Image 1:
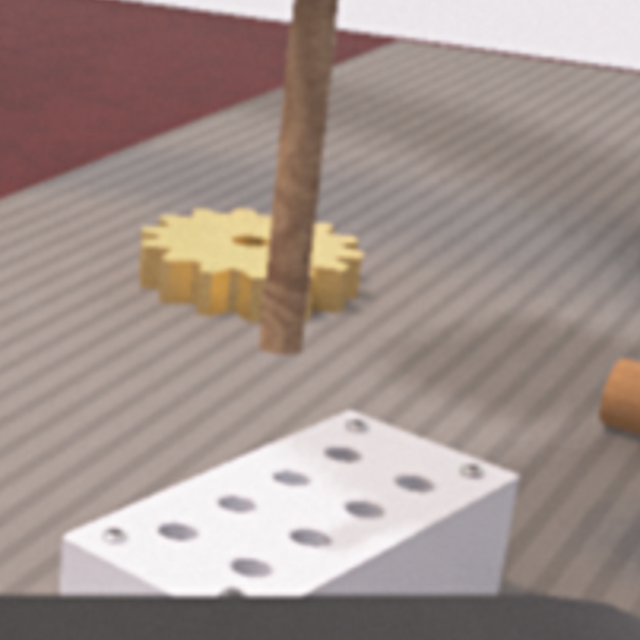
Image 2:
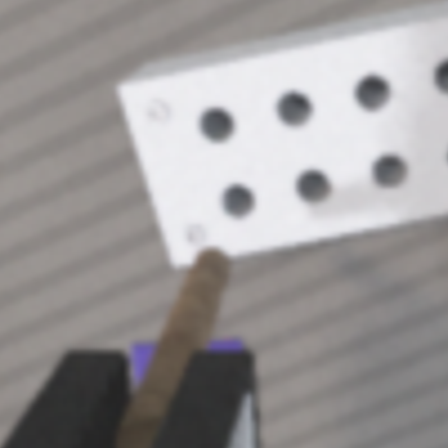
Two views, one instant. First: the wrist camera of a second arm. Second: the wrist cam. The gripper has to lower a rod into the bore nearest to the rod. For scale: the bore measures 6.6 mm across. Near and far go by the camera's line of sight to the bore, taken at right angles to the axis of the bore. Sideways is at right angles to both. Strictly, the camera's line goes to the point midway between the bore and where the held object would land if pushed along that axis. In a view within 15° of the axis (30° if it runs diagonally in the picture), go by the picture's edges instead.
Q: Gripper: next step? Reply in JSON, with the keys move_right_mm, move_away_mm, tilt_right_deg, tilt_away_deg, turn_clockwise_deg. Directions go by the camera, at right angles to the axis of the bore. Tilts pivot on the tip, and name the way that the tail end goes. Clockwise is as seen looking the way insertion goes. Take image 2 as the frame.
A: {"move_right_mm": -0.7, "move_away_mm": 0.4, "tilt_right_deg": -1, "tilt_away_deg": 7, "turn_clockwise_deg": 0}
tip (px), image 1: (280, 349)
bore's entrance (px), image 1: (251, 565)
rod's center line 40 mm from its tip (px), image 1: (310, 58)
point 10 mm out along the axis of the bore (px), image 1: (258, 506)
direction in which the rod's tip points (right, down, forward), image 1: [-0.04, 0.96, 0.28]
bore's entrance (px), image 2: (238, 202)
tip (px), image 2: (212, 265)
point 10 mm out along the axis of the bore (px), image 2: (230, 218)
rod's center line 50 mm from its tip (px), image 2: (174, 369)
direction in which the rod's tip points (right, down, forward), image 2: [-0.08, -0.35, 0.93]
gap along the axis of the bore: 35 mm
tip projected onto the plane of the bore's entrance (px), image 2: (242, 202)
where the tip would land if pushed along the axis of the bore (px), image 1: (256, 564)
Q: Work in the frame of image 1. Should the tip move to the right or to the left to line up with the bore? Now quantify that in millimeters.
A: left, 1 mm
